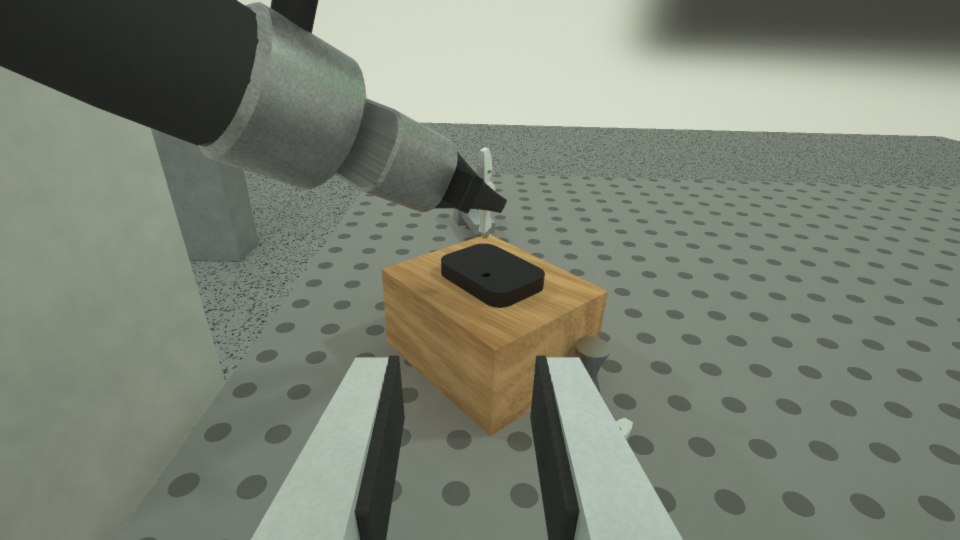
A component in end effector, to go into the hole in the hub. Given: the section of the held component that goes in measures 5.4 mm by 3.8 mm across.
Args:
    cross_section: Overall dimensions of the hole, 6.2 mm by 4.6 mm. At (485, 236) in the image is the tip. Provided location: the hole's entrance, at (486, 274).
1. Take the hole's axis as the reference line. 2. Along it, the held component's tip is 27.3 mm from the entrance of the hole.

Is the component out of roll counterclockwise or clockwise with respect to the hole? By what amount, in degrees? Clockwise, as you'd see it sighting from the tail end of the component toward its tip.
Unclear from this view: somewhere between 21° clockwise and 30° counterclockwise. I'd look again from closer, or from another side.
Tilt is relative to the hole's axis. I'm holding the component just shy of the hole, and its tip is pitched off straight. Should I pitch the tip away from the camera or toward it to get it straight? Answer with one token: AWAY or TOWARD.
TOWARD
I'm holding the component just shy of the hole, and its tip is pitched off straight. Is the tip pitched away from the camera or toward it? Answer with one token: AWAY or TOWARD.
AWAY
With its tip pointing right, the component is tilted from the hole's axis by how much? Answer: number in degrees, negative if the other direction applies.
2
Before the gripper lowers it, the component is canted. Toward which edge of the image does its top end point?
Left
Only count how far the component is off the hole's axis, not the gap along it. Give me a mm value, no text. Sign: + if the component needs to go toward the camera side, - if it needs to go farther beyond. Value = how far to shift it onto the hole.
-3.5
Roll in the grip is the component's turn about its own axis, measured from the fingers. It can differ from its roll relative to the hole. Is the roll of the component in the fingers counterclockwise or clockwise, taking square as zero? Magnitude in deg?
Unclear from this view: probably between 12° counterclockwise and 62° counterclockwise. I'd look again from closer, or from another side.
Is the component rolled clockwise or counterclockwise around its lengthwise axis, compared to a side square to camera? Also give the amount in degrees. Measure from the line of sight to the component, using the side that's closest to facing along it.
Unclear from this view: probably between 49° clockwise and 1° counterclockwise. I'd look again from closer, or from another side.
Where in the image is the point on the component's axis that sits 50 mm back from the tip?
(484, 155)
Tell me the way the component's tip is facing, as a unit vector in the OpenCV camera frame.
[0.03, 0.80, 0.60]
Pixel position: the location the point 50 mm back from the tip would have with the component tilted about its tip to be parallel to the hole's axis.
(488, 150)
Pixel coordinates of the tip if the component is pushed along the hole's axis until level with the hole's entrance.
(483, 277)
